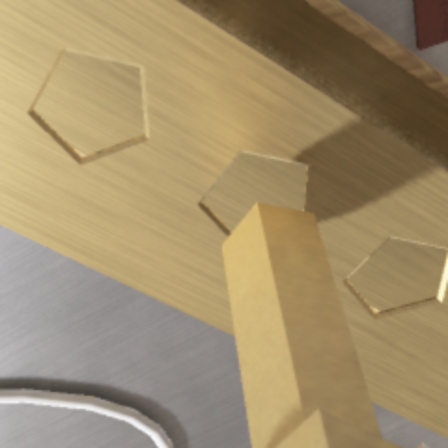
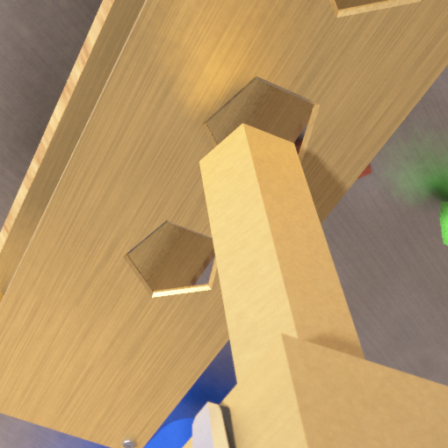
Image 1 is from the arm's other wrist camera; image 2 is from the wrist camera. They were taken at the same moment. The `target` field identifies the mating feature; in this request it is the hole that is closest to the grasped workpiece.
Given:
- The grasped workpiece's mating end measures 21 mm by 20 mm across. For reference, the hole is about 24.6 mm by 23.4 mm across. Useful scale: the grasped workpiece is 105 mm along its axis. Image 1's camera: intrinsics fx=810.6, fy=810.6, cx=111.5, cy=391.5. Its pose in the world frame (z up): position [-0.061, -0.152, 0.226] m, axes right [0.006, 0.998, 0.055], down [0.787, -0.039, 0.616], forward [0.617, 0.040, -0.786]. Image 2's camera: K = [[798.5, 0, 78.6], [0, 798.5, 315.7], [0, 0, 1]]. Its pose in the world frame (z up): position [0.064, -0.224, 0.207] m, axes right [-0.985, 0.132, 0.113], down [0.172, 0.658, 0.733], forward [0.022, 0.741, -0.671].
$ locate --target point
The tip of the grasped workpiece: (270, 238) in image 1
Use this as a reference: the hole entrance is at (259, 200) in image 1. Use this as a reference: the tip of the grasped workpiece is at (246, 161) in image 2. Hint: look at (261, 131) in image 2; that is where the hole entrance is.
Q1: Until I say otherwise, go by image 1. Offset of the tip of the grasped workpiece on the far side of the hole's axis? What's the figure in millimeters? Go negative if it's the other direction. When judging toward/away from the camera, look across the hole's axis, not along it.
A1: 4.5
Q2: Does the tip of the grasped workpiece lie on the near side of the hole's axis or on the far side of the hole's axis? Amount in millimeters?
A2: 4.5 mm to the far side
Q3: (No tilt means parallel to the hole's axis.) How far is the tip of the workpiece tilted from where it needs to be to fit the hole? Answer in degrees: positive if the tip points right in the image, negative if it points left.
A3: -3°
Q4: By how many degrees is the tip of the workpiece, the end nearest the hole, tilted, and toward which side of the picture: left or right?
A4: 3° to the left
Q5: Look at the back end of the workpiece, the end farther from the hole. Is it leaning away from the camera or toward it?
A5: Toward it
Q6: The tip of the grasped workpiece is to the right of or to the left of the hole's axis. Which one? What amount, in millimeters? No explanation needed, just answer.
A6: 1.4 mm right
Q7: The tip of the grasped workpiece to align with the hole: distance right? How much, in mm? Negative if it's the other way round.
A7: -1.4
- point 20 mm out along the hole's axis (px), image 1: (266, 255)
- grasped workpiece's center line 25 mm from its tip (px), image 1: (286, 308)
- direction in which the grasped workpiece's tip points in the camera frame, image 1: [0.01, -0.70, 0.71]
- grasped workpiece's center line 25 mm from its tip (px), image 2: (263, 230)
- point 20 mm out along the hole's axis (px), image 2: (270, 179)
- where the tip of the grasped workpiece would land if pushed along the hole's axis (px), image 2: (243, 142)
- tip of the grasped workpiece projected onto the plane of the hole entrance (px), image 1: (267, 215)
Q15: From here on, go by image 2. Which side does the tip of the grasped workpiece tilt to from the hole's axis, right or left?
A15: left
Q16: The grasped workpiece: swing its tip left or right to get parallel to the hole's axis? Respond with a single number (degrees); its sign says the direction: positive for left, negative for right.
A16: -3
